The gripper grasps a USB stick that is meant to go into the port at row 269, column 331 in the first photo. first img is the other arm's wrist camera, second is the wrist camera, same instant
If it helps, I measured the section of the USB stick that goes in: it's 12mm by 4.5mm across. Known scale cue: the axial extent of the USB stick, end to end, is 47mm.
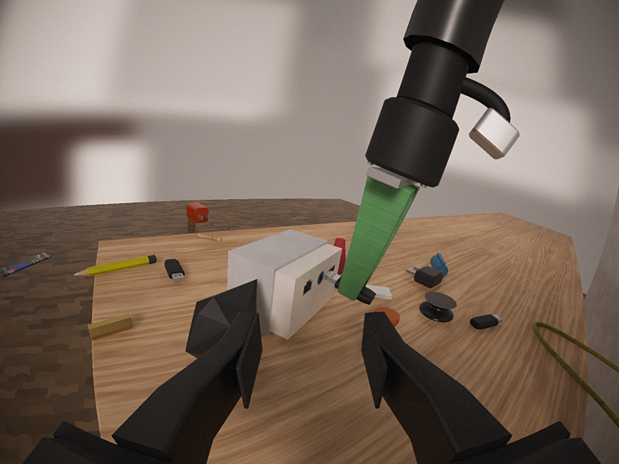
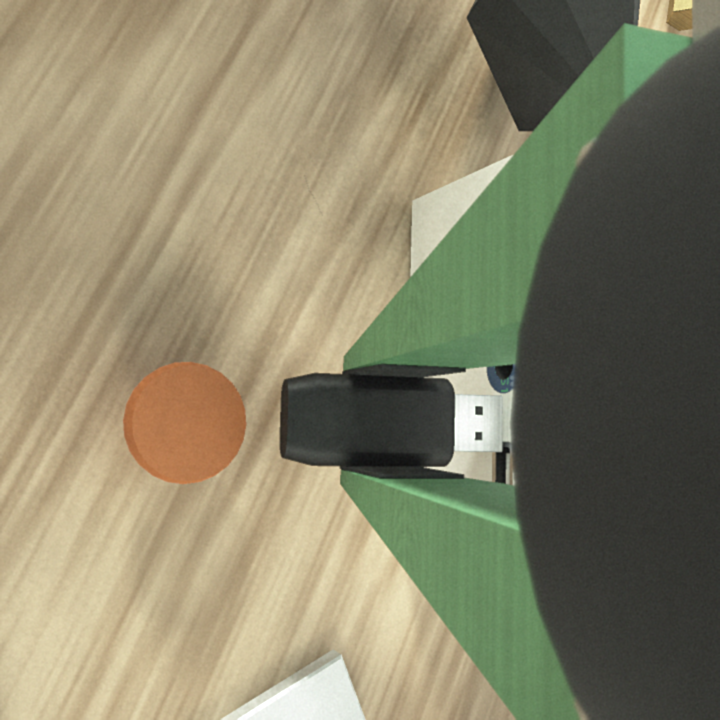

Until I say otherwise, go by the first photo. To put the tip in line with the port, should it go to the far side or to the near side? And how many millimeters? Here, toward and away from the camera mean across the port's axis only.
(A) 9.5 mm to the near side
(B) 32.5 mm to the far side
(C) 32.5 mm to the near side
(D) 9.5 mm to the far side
D

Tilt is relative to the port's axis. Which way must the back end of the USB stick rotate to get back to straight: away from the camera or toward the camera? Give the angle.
Toward the camera, 5°

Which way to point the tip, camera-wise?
Away from the camera.

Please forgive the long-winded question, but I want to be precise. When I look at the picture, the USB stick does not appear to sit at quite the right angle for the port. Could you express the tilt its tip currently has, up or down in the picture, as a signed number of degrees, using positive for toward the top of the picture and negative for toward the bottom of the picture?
+10°

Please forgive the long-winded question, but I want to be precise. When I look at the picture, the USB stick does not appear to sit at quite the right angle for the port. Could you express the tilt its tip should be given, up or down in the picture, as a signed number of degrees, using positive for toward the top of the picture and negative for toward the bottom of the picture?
-10°

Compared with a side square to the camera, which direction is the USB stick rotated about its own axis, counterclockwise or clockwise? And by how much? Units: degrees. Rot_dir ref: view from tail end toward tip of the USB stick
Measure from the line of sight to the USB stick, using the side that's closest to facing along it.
Hard to tell from this view: probably between 3° counterclockwise and 38° counterclockwise. A closer look or another angle would help.
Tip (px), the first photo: (327, 274)
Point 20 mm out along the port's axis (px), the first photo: (351, 276)
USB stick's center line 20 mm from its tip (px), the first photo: (346, 284)
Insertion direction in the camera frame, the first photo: [-0.87, -0.25, 0.41]
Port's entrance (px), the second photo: (502, 475)
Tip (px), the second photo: (498, 423)
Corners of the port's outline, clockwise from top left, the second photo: (495, 446), (510, 447), (509, 506), (495, 503)
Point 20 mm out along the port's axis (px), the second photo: (423, 476)
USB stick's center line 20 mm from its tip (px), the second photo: (411, 421)
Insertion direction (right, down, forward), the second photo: [0.88, 0.06, 0.47]
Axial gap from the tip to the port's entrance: 0.6 mm
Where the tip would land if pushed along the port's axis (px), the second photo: (500, 423)
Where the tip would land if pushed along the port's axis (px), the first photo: (326, 274)
